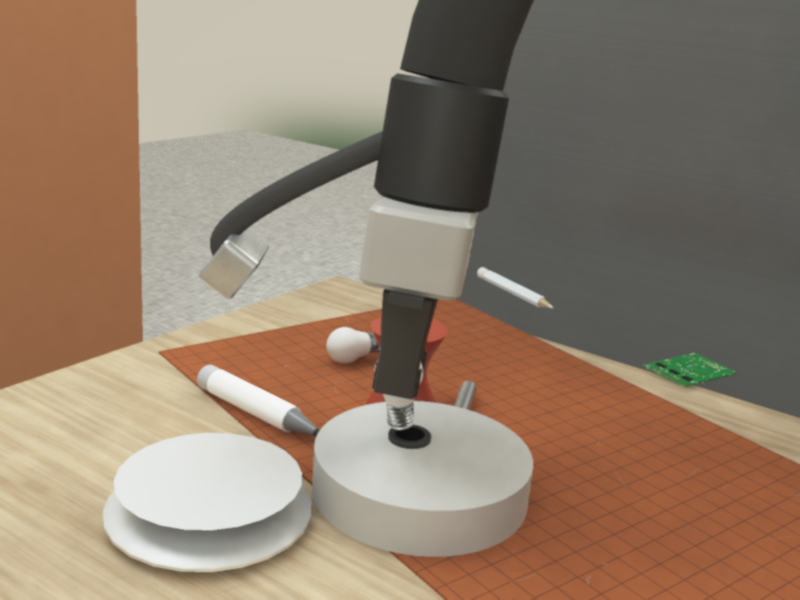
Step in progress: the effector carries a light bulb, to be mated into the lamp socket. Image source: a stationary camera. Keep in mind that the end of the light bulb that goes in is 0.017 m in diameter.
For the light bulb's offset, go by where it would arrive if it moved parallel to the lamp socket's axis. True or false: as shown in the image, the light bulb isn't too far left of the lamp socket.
False
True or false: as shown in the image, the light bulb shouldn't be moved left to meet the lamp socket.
True
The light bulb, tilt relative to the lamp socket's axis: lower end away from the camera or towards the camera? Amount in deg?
Away, 7 degrees
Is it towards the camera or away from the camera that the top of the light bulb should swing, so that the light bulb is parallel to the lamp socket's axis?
Away
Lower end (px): (400, 422)
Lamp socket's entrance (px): (409, 433)
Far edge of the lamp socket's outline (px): (410, 426)
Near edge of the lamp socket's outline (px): (409, 440)
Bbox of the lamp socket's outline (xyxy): [394, 426, 424, 441]
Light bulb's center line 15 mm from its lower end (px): (399, 401)
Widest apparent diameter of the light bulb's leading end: 25 px
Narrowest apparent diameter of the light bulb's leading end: 14 px
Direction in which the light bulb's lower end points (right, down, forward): [0.03, 0.89, 0.45]
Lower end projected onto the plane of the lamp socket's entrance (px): (399, 431)
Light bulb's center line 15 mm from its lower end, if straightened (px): (402, 400)
